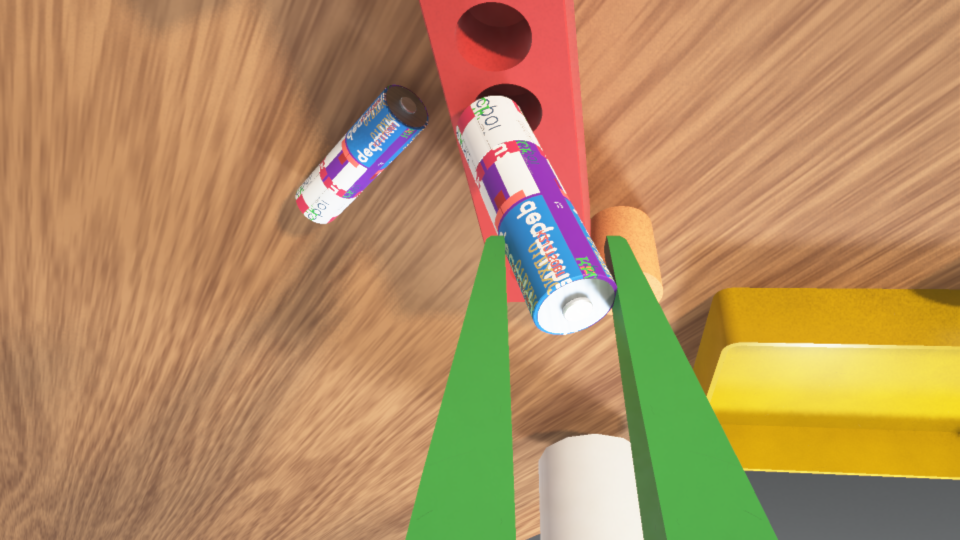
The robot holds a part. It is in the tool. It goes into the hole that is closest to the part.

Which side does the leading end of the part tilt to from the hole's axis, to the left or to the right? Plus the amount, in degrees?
Left, 20 degrees

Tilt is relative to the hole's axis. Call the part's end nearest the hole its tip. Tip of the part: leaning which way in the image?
Left

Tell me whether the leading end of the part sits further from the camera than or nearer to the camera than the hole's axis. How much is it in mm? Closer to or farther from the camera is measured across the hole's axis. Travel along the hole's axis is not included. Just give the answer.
Further, 2.2 mm

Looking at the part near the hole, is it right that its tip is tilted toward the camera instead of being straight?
No

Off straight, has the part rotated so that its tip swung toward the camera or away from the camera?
Away from the camera

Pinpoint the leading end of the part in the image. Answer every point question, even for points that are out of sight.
[489, 125]

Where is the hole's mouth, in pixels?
[507, 113]

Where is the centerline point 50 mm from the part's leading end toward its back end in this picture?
[551, 255]

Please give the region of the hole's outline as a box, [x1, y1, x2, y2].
[472, 83, 542, 140]

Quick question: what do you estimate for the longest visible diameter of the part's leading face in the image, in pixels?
69 px

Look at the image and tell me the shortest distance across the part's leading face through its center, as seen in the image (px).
55 px

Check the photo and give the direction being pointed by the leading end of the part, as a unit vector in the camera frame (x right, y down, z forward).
[-0.26, -0.71, 0.66]

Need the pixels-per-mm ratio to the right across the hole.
3.8

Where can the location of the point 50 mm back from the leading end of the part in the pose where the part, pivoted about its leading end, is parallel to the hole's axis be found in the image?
[471, 272]

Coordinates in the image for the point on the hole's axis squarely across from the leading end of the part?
[506, 120]

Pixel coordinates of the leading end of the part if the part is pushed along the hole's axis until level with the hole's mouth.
[490, 117]
